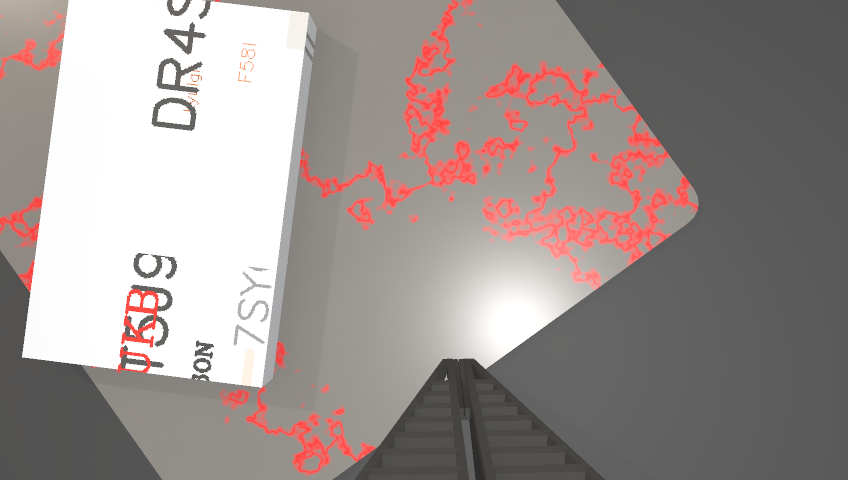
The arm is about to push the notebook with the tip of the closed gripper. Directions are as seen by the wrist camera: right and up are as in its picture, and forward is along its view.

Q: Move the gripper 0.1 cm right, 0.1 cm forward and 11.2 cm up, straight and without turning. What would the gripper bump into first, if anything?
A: Nothing
